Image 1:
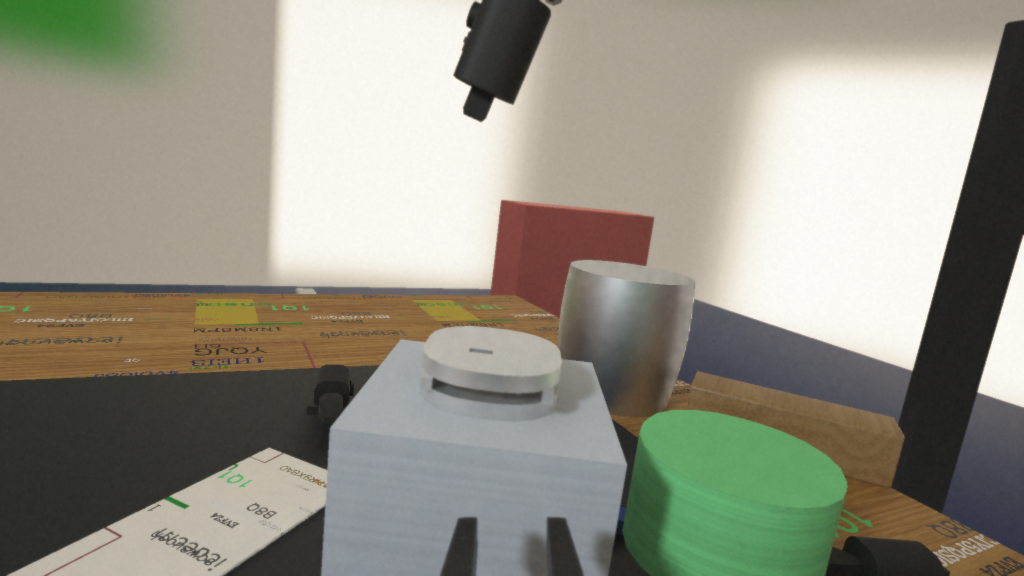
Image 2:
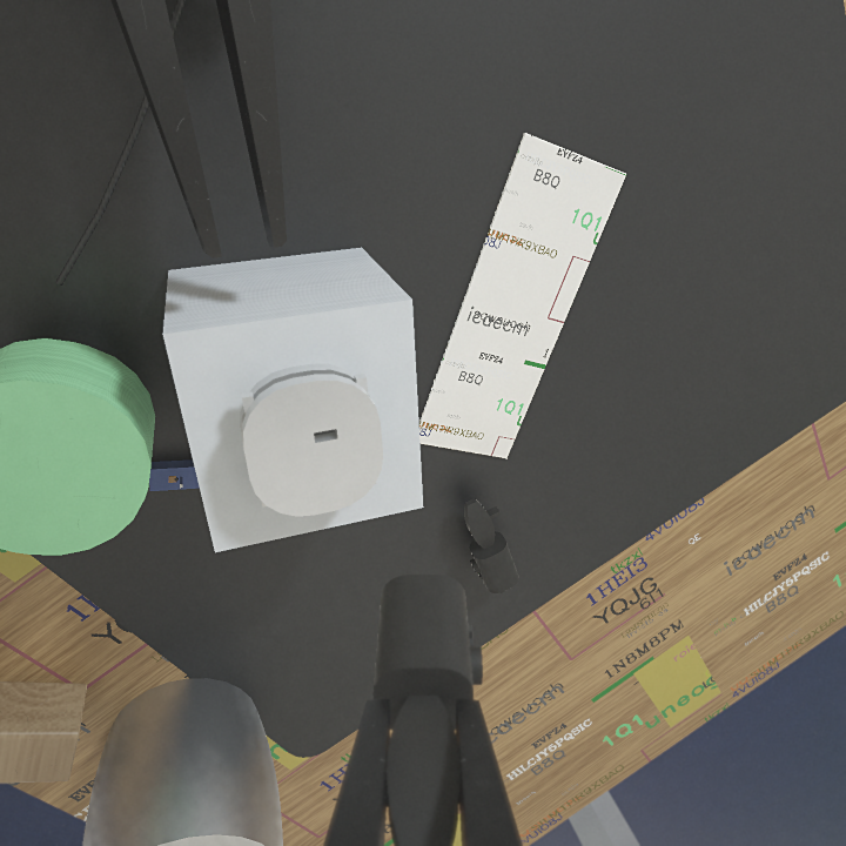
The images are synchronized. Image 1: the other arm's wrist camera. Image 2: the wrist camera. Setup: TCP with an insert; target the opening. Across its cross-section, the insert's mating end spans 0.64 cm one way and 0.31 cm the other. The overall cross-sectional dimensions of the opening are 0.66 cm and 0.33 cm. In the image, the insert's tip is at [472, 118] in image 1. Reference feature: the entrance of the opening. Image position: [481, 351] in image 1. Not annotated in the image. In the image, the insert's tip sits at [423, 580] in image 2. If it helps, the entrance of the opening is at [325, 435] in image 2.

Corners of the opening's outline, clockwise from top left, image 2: [313, 432], [336, 428], [338, 438], [315, 443]
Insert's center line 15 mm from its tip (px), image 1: [494, 63]
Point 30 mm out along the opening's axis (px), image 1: [493, 245]

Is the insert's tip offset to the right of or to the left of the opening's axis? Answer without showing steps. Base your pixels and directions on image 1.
Left

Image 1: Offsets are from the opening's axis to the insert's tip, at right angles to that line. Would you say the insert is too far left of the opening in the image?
Yes
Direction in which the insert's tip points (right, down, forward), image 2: [0.00, -0.45, 0.89]
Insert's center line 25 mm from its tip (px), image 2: [423, 671]
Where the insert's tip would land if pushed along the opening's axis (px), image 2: [359, 442]
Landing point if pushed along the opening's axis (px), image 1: [449, 342]
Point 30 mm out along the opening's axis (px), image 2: [347, 491]

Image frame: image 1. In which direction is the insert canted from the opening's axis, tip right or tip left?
Left

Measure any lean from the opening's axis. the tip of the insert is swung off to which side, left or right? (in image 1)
left
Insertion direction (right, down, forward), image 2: [-0.29, -0.44, 0.85]
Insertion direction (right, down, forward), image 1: [-0.12, 0.97, 0.19]

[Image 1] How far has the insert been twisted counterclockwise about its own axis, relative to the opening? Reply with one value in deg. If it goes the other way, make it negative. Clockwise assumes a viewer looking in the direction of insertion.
-3

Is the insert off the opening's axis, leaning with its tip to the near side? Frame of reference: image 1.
No

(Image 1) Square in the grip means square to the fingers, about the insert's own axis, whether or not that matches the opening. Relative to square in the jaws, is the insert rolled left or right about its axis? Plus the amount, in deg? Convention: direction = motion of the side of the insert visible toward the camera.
0°

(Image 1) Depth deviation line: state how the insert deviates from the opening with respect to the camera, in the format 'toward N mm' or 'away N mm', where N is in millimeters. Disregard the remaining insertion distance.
away 5 mm

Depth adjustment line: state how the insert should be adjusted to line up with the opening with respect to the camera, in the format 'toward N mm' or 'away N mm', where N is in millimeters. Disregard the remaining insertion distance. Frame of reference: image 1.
toward 5 mm

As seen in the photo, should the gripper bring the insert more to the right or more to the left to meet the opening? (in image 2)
It should bring it more to the left.
